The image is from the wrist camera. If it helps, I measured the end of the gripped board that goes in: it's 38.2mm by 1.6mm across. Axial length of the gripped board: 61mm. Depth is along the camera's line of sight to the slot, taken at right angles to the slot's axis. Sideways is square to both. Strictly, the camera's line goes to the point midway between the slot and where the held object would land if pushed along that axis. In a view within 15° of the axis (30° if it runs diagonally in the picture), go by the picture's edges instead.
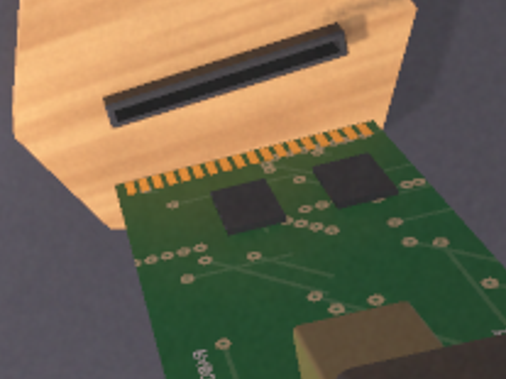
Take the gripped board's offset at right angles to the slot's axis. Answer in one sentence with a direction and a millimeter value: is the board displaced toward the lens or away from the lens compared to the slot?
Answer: It is displaced 2.0 mm toward the lens.
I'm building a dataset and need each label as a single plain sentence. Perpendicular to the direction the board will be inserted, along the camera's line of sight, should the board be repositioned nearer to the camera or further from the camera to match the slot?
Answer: It should be repositioned further from the camera.
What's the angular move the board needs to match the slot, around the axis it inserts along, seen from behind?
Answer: 4 degrees counterclockwise
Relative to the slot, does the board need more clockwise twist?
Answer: No.
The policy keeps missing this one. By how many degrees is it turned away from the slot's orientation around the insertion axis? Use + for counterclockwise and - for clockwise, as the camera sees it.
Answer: -4°
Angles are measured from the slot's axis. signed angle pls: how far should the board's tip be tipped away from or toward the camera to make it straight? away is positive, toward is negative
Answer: -3°
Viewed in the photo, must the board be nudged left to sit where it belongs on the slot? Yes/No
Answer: No
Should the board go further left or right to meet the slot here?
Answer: right
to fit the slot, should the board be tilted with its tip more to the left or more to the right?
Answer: right
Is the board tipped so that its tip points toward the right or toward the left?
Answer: Its tip points toward the left.
